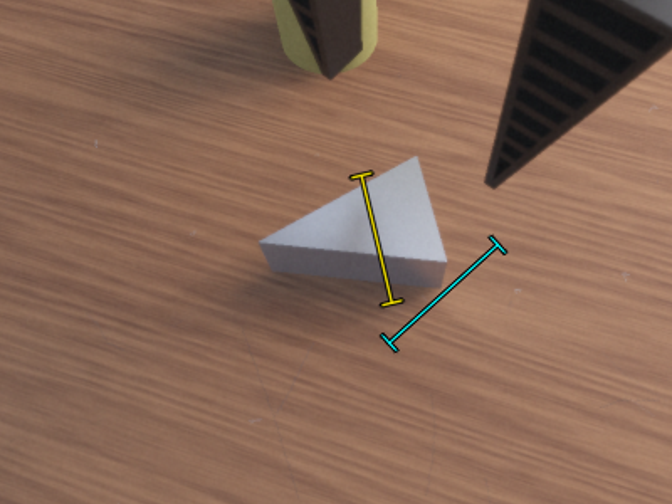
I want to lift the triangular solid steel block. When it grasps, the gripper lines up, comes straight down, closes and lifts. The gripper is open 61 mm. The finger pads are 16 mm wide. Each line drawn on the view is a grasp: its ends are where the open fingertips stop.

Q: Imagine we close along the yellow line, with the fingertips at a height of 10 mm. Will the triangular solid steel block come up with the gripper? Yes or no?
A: Yes
